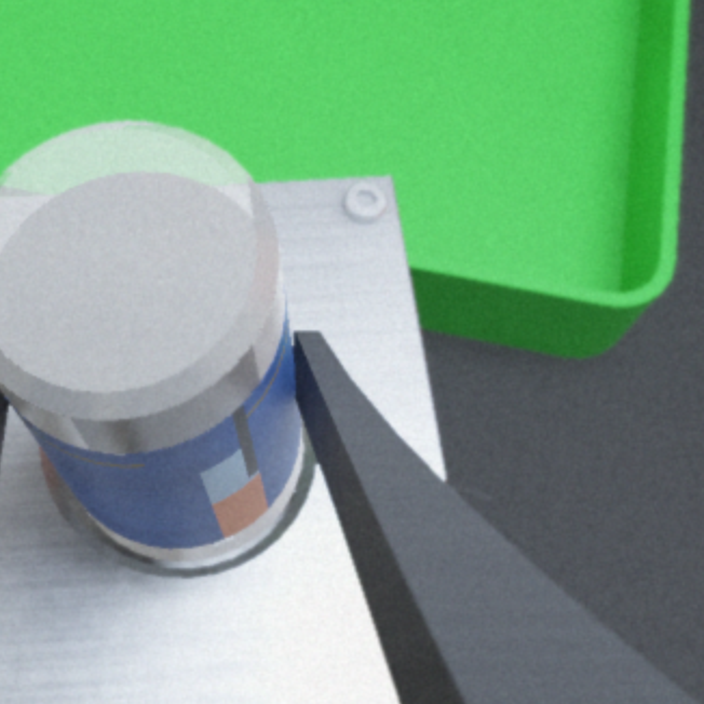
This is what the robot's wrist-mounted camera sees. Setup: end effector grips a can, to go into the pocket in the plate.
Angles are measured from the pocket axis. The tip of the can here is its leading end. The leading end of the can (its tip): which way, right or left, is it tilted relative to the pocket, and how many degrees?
Right, 9.8°
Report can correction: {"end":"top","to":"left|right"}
{"end":"top","to":"right"}
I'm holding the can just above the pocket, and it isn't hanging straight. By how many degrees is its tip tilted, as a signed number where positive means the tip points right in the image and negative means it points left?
9.8°
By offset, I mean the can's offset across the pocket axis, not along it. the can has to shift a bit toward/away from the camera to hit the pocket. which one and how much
away, 5 mm
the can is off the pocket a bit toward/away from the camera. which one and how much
toward, 5 mm
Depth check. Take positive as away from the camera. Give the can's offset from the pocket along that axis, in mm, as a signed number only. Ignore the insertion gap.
-5
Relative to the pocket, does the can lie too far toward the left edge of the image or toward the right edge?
It lies too far toward the right edge.
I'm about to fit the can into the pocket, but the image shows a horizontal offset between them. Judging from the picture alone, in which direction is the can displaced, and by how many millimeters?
Right, 1 mm.
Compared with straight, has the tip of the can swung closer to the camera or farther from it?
farther
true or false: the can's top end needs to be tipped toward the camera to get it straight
false
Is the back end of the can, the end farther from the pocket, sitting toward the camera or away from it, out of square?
Toward the camera
